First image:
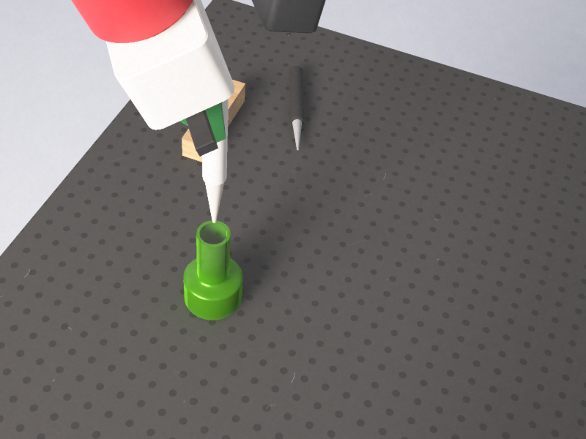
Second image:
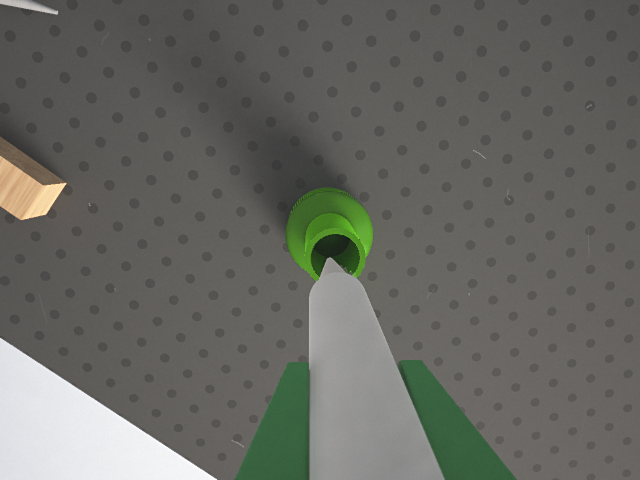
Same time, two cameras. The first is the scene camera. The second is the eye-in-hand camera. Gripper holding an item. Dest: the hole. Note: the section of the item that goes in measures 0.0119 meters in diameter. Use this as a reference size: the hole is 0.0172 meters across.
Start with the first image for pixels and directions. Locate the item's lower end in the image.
[214, 221]
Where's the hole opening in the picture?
[213, 233]
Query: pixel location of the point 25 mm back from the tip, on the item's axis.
[214, 194]
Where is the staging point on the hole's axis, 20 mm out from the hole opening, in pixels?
[213, 212]
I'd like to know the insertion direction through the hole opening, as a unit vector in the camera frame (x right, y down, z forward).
[-0.08, 0.65, 0.76]
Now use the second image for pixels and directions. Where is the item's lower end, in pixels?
[329, 261]
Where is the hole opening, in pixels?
[335, 258]
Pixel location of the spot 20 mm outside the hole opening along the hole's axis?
[338, 273]
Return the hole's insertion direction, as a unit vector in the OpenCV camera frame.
[-0.02, -0.19, 0.98]
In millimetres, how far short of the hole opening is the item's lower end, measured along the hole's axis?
8.9 mm
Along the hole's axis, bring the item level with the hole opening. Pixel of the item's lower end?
[328, 255]
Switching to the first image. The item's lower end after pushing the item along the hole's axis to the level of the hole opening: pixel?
[214, 230]
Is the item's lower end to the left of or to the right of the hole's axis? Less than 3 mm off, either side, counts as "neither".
neither
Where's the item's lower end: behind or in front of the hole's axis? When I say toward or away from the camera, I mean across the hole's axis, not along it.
behind
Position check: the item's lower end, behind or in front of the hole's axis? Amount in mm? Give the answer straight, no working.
2.5 mm behind
